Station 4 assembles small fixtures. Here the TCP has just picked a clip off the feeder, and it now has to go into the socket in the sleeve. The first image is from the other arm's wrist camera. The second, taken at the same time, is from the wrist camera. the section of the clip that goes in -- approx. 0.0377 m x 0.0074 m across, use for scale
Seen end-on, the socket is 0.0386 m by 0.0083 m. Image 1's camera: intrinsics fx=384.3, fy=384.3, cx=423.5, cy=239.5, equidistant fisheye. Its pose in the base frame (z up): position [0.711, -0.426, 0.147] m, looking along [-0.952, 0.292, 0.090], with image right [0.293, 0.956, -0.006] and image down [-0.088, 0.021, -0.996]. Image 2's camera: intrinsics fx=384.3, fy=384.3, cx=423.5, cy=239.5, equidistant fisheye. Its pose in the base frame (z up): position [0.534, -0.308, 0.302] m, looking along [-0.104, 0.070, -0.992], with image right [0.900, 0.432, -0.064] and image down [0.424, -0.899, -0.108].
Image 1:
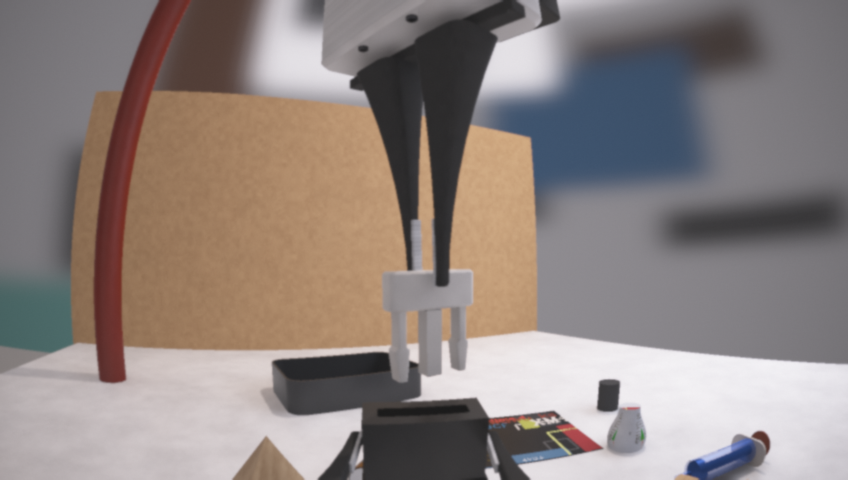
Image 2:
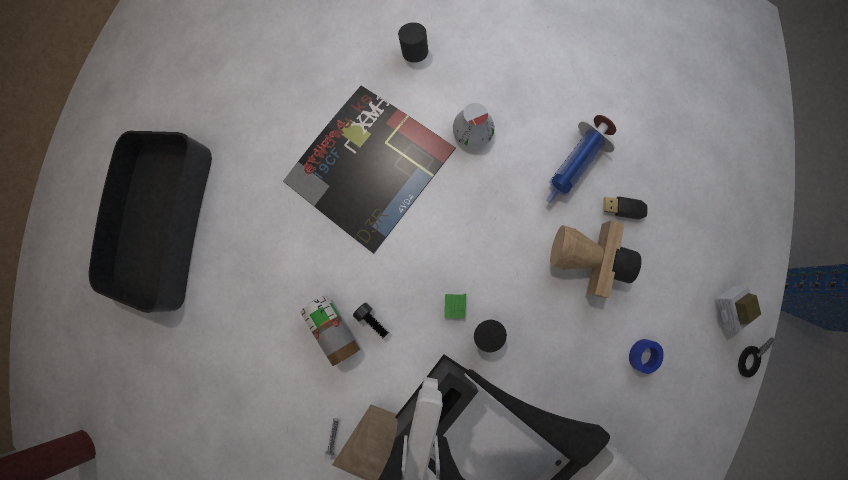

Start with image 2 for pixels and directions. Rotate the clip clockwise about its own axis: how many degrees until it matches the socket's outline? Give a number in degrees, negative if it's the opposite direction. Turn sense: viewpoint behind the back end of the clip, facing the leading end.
24
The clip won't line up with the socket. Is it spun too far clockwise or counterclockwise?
It's spun 24° too far counterclockwise.
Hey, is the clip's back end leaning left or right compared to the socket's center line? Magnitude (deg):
Left, 3 degrees
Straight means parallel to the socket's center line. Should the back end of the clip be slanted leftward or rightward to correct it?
It should be slanted rightward.
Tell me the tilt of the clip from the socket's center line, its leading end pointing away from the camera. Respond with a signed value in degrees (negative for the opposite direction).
3
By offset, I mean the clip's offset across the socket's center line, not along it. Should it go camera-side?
No.
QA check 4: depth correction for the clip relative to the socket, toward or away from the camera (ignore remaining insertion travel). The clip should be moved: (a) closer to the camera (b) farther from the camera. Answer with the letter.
b
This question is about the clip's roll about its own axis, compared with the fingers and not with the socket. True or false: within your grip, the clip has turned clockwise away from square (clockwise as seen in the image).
True
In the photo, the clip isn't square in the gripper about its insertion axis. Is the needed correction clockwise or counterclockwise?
Counterclockwise
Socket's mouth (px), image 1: (423, 411)
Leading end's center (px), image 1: (430, 374)
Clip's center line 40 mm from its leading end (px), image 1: (429, 284)
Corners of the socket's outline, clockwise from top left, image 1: (376, 408), (466, 404), (470, 412), (377, 417)
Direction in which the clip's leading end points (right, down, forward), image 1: [0.01, 1.00, -0.05]
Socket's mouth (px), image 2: (436, 416)
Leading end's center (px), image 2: (424, 407)
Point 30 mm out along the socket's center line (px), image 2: (440, 439)
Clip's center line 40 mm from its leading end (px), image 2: (421, 438)
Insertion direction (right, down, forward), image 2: [-0.02, 0.04, 1.00]
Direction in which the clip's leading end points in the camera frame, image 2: [0.04, 0.08, 1.00]
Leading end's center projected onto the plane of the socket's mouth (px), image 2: (423, 399)
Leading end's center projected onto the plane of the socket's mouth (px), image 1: (430, 398)
